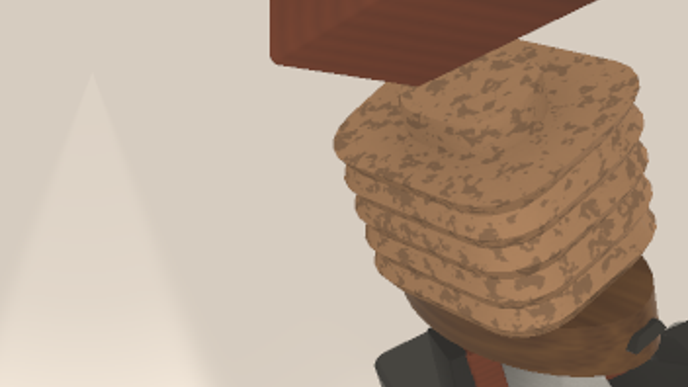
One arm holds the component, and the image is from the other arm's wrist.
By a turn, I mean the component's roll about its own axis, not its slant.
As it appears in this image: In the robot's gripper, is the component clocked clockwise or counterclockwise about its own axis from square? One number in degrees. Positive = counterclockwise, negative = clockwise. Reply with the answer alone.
23
